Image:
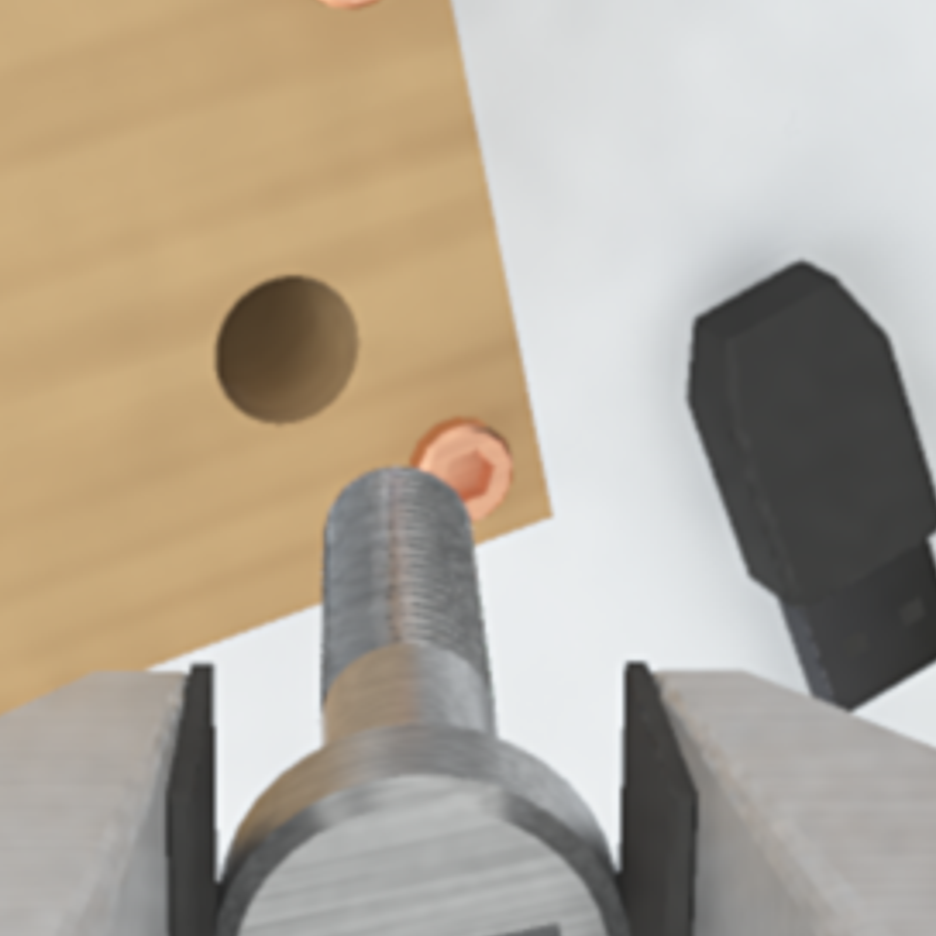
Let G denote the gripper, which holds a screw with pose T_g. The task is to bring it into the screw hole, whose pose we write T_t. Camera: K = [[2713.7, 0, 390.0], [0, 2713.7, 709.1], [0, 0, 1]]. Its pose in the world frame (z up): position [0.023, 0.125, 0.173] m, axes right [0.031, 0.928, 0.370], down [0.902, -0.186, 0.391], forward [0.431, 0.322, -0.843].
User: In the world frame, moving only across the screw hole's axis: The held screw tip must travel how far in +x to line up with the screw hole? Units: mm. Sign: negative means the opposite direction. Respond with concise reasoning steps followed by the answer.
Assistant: Move right ≈ 0.9 mm, along [0.03, 1.00, 0.00]
Move down in the image ≈ -4.3 mm, along [1.00, -0.03, 0.00]
x: 0.9 × 0.03 + -4.3 × 1.0 = -4.3 mm
Answer: -4.3

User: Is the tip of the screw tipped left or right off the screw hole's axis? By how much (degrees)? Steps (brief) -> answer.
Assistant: Tip at (397, 534)
30 mm back along its center line: (411, 775)
If it were straight, that would be at (659, 771)
The difference has a component of 233.4 px left
At about 21.91 px/mm, that's 233.4 / 21.91 = 10.7 mm
Its tail end leans asin(10.7 / 30) = 21° that way, so its tip points right
Answer: 21° right

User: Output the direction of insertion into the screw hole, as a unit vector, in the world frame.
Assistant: [0.00, 0.00, -1.00]

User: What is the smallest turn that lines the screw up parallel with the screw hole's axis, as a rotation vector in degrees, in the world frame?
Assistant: [-21, 2, 0]

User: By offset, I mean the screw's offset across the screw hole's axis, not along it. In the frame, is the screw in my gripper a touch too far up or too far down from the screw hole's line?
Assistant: down

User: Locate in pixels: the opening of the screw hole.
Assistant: (287, 350)

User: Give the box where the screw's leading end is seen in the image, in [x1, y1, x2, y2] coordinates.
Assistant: [324, 464, 471, 603]

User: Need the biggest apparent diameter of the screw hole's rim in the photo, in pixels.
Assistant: 154

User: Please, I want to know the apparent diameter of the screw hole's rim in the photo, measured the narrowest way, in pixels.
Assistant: 138

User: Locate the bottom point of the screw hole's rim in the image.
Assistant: (288, 423)

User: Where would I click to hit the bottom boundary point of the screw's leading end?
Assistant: (397, 603)

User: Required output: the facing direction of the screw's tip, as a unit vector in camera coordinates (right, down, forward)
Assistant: [-0.02, -0.39, 0.92]

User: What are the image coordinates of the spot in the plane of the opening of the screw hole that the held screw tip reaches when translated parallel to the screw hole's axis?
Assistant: (274, 423)

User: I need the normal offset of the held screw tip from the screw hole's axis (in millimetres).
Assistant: 4.3
